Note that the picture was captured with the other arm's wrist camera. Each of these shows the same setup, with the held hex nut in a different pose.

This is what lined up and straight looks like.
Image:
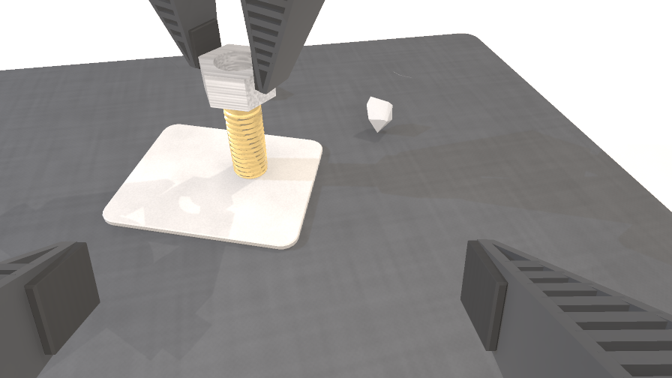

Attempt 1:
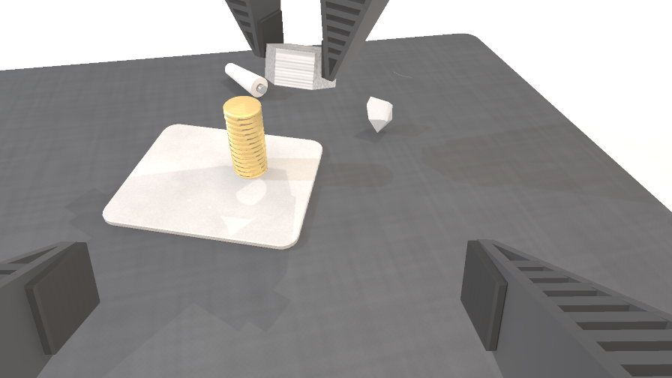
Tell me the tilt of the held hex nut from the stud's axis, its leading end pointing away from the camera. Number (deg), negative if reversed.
-20
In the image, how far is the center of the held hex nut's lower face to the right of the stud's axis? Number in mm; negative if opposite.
+30.4
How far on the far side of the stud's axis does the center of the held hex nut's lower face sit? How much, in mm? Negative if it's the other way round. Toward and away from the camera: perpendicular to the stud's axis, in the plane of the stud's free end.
+4.1
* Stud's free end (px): (242, 105)

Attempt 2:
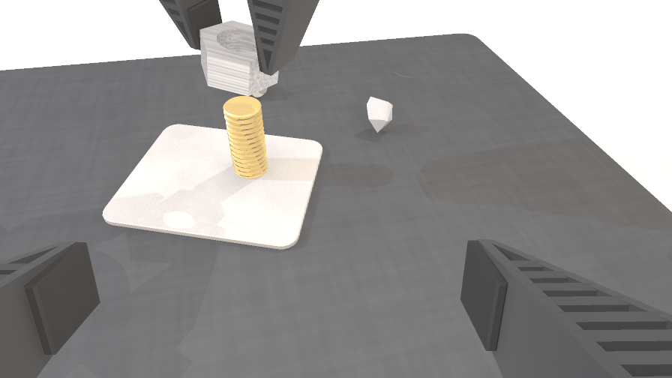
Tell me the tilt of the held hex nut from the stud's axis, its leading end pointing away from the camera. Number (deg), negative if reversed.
+4
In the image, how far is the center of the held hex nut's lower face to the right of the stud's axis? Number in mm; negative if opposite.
+0.9
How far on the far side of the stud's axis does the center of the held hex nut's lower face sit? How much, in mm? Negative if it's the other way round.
-3.9
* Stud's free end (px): (242, 105)

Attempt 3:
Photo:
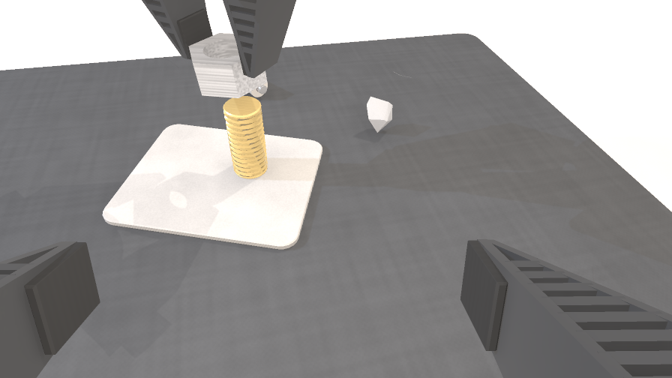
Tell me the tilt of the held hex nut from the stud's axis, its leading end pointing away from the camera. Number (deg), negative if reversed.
-1
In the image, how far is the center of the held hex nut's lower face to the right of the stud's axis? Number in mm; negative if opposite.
-3.0
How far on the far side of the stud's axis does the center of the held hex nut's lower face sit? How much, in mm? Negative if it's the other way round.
+6.2
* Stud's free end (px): (242, 105)

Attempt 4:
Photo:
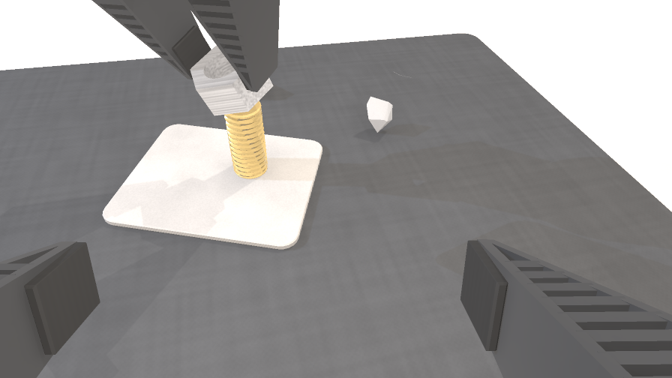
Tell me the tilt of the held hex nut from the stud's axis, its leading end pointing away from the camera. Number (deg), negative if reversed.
+5
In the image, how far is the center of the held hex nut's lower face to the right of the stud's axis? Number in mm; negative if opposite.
0.0
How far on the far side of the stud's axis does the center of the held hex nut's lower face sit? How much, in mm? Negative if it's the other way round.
0.0
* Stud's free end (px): (242, 105)

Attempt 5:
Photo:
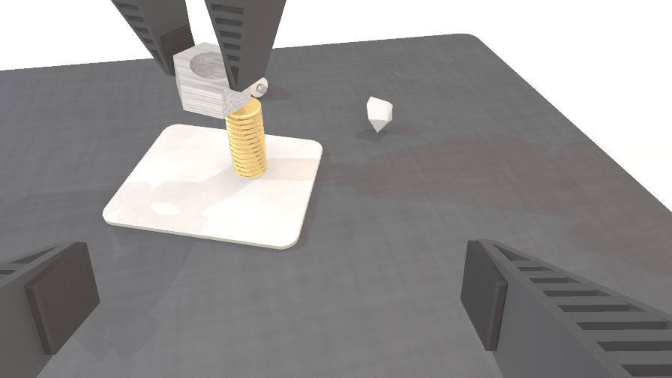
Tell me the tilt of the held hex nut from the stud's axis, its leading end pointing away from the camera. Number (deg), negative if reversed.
+10
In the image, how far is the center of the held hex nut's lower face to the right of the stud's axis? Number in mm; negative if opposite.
-12.7
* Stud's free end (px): (242, 105)
